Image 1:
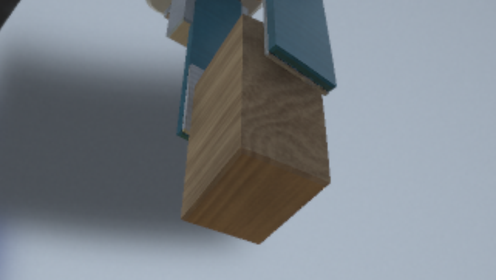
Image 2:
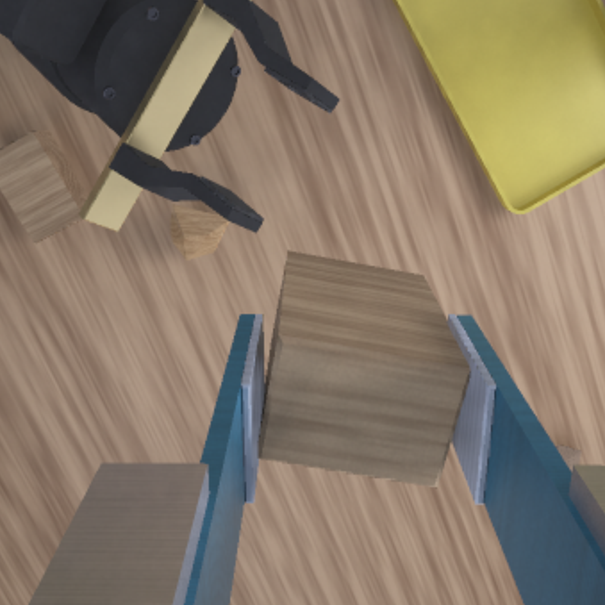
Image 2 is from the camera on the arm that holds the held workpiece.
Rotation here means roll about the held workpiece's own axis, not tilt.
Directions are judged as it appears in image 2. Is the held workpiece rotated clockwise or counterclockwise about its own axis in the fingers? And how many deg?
Clockwise, 10 deg

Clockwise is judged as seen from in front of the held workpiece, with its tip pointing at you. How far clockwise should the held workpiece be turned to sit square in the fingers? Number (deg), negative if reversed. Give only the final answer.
10

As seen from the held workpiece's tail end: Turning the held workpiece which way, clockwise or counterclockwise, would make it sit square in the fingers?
Counterclockwise
